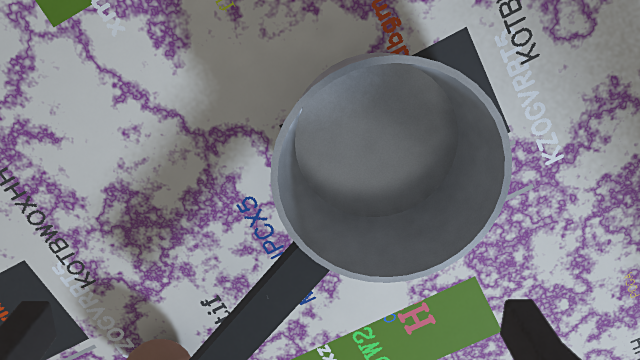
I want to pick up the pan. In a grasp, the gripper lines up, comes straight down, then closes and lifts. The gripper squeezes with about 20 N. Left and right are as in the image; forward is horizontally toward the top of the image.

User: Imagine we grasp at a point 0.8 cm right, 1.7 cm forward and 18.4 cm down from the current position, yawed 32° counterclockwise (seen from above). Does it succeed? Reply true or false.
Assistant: false
